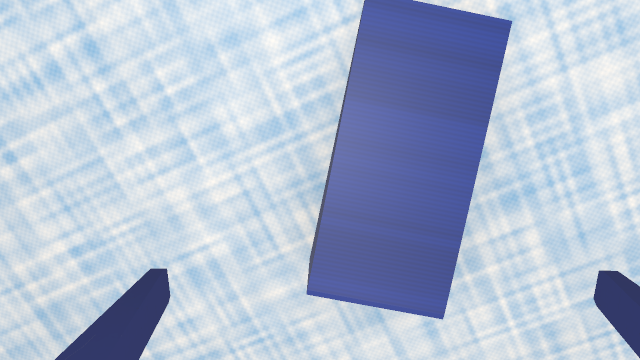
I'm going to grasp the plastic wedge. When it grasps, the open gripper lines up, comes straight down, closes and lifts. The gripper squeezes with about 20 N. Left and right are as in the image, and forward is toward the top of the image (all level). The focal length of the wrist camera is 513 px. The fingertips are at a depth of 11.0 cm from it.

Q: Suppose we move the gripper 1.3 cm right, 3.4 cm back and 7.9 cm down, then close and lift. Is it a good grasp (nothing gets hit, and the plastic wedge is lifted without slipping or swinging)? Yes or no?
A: Yes

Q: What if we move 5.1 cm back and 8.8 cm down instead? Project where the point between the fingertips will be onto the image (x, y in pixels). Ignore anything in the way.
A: (356, 280)
